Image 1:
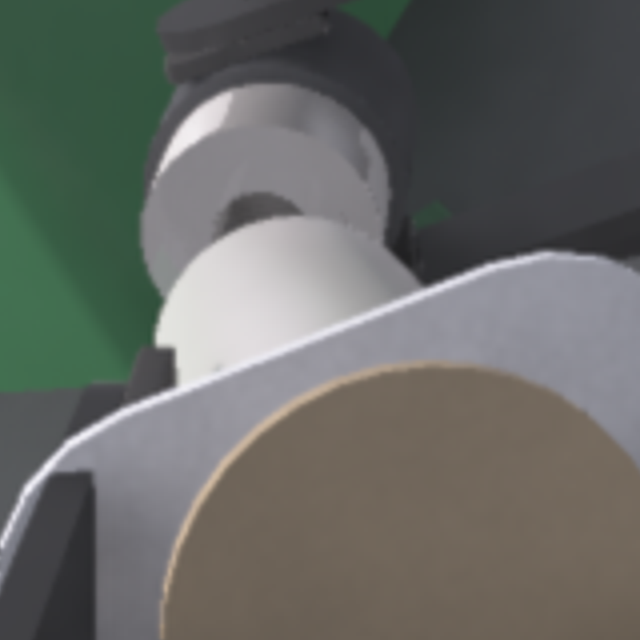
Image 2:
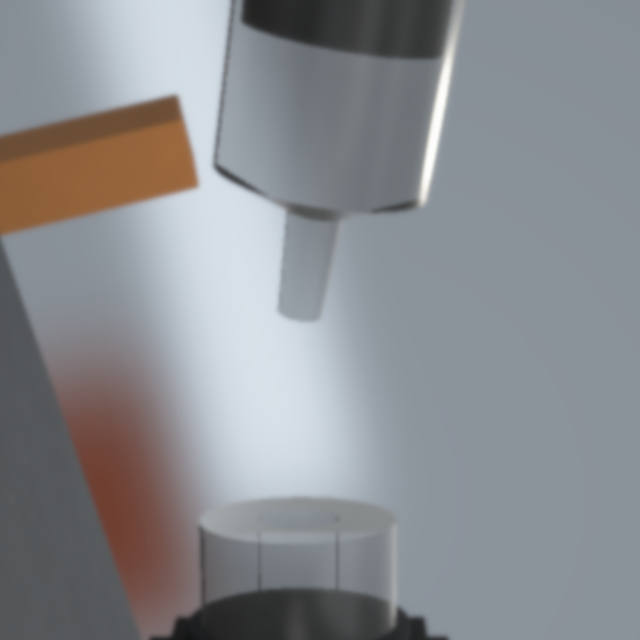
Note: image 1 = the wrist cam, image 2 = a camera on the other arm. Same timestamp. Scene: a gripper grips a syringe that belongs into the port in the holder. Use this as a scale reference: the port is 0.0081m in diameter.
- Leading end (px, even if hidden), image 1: (279,321)
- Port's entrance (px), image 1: (261,237)
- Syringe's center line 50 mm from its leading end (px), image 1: (359,485)
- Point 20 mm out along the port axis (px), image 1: (231,339)
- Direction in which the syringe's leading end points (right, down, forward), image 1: [-0.22, -0.07, 0.97]
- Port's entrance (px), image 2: (298,518)
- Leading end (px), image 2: (299,313)
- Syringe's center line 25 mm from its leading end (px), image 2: (342,33)
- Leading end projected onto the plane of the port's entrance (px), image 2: (301,528)
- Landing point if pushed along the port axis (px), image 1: (305,218)
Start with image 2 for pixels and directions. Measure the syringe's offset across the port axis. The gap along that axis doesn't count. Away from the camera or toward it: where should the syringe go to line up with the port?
Away from it
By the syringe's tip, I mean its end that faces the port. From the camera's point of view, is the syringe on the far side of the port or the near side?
The near side
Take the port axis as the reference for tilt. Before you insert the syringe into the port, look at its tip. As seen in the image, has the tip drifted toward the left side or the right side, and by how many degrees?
The left side, 9 degrees
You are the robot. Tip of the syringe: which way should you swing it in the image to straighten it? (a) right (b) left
a
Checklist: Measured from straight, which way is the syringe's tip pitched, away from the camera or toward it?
The tip is pitched 15° away from the camera.
